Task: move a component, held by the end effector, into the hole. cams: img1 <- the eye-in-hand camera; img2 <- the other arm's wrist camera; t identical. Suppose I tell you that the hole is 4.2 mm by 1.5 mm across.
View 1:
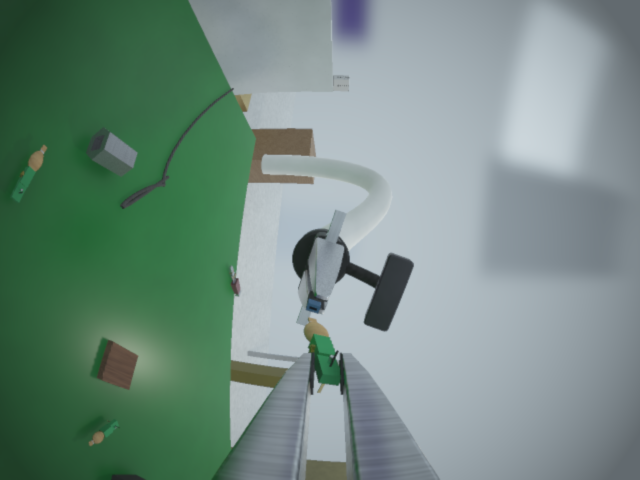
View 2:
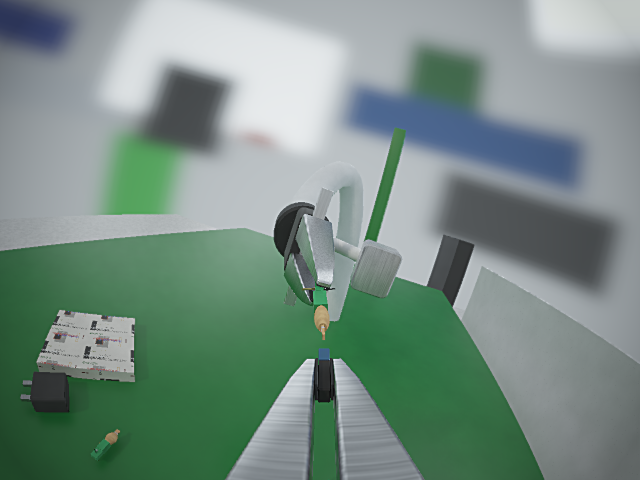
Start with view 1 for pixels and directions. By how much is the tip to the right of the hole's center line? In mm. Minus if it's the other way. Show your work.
Tip at (311, 318), hole at (313, 308)
Gap along the axis ≈ 14.2 mm
Pushed straight in, it lands at (312, 308)
Its miss has a component of 0.2 px to the left
Scale that way ≈ 1.95 px/mm
Offset = 0.2 / 1.95 = 0.1 mm
Answer: -0.1
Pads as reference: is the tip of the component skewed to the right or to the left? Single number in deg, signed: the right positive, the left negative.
-11
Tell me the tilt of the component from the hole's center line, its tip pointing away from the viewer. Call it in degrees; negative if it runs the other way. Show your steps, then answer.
Tip at (311, 318)
30 mm back along its center line: (323, 357)
If it were straight, that would be at (308, 349)
The difference has a component of 7.8 px away from the viewer
At about 2.33 px/mm, that's 7.8 / 2.33 = 3.3 mm
Its tail end leans asin(3.3 / 30) = 6° that way, so its tip points toward the viewer
Answer: -6
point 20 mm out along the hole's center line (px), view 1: (311, 323)
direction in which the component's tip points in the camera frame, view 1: [-0.17, -0.24, 0.96]
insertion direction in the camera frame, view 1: [0.01, -0.11, 0.99]
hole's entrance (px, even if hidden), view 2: (324, 355)
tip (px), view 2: (323, 337)
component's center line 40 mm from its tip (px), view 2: (318, 287)
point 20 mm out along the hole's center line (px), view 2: (323, 330)
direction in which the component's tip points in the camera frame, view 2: [0.05, 0.42, -0.90]
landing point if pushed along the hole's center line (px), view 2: (323, 355)
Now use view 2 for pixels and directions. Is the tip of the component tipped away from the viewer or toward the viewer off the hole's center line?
away
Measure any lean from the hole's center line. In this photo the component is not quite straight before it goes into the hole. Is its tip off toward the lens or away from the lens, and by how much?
Away from the lens, 12°
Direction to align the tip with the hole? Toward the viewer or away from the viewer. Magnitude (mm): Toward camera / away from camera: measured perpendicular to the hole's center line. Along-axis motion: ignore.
toward, 0.1 mm
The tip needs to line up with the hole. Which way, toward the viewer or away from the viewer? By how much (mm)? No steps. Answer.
toward, 0.1 mm
